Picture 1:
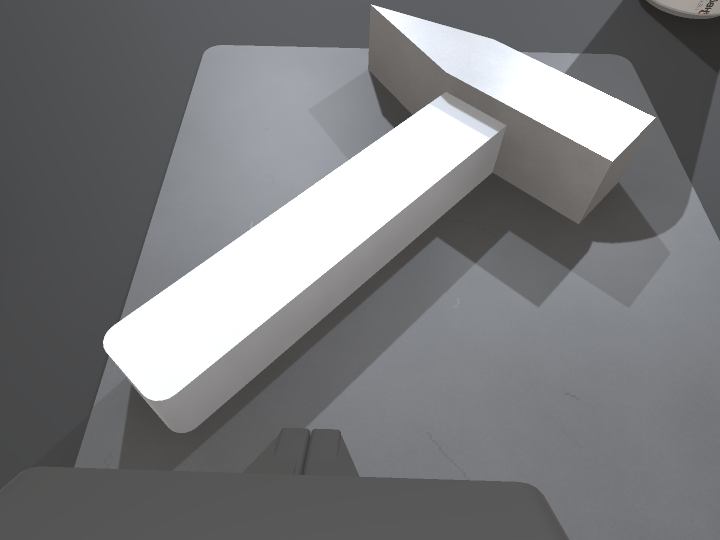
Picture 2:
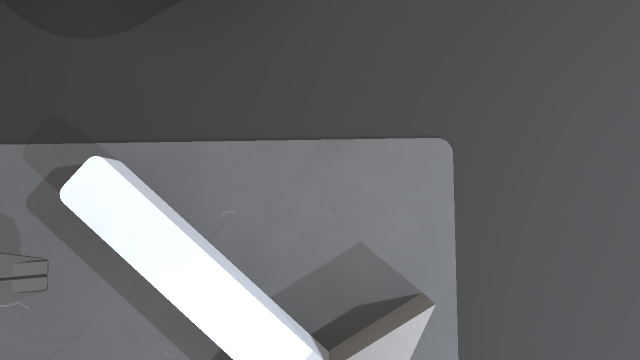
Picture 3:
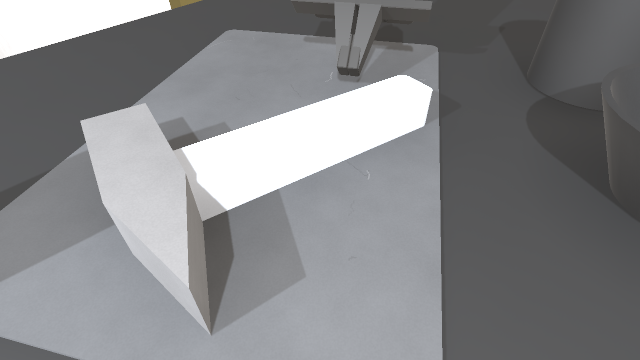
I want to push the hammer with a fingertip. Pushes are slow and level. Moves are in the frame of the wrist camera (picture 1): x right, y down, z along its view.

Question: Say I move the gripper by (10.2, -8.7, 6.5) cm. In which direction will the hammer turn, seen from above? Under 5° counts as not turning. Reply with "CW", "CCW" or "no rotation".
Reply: CCW
